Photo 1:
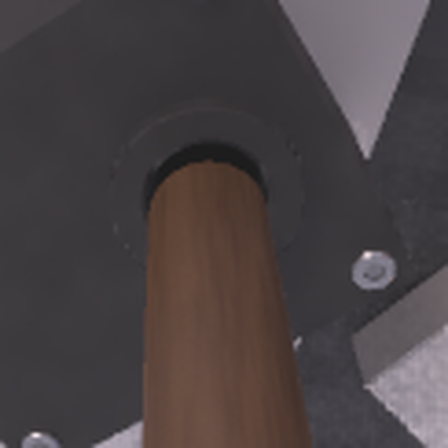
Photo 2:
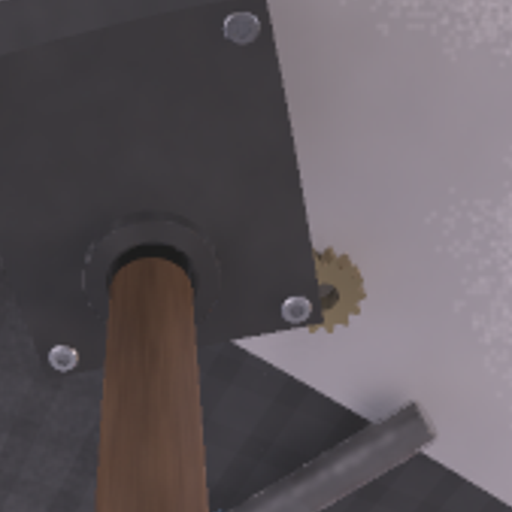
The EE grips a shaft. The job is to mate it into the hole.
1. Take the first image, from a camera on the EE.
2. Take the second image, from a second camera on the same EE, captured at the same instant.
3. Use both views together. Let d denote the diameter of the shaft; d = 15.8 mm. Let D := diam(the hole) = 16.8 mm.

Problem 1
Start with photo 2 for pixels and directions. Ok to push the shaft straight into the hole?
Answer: Yes. It's lined up and straight, so push it straight in.
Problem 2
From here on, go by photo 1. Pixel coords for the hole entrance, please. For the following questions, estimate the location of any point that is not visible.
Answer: (208, 200)
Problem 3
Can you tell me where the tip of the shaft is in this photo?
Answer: (207, 210)
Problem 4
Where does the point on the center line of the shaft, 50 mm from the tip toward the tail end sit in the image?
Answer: (223, 408)
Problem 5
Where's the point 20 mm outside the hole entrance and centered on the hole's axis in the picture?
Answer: (212, 261)
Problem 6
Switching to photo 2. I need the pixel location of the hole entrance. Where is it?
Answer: (152, 282)
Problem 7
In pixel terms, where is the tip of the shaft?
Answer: (151, 288)
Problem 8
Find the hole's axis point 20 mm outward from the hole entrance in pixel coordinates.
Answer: (152, 335)
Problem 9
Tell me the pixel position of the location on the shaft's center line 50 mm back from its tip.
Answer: (151, 450)
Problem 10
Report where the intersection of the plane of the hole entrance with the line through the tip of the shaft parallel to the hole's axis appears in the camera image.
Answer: (151, 281)
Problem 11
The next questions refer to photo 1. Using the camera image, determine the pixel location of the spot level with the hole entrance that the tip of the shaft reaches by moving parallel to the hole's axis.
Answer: (207, 202)
